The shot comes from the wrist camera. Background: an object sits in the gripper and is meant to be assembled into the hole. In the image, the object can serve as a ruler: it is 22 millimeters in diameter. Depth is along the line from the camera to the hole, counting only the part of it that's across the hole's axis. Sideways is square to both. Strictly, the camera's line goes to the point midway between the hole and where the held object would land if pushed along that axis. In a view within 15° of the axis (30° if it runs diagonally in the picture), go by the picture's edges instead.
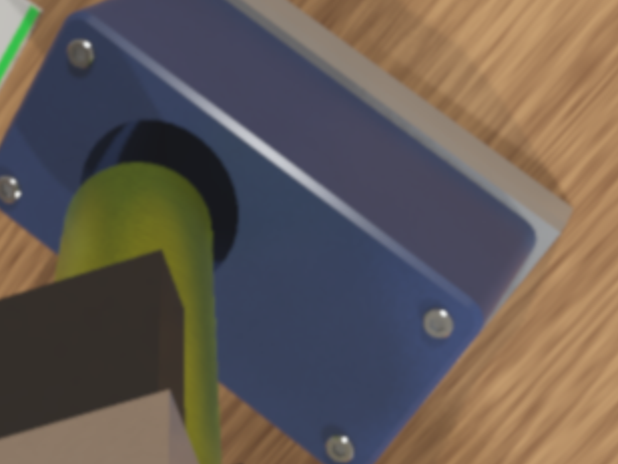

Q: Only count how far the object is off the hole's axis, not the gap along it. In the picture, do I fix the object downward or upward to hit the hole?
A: Fix it upward in the picture.

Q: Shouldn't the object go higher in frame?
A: Yes

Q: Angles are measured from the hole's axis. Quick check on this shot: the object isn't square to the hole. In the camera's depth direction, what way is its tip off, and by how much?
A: Away from the camera, 16.9°

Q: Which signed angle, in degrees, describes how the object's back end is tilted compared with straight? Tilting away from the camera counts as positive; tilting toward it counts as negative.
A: -16.9°

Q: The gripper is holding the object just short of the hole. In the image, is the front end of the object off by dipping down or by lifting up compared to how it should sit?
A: up

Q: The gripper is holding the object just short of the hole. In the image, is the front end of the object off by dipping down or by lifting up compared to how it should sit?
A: up

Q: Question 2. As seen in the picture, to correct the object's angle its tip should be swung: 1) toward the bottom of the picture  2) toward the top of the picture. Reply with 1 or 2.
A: 1
